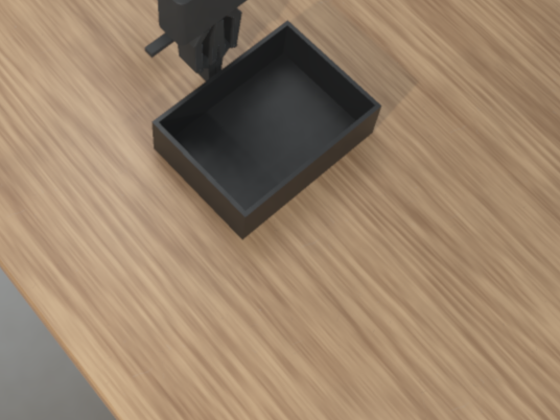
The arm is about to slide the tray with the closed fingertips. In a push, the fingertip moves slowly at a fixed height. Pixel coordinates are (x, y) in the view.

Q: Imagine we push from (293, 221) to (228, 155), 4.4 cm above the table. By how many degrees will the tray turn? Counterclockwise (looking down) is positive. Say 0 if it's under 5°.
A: -28
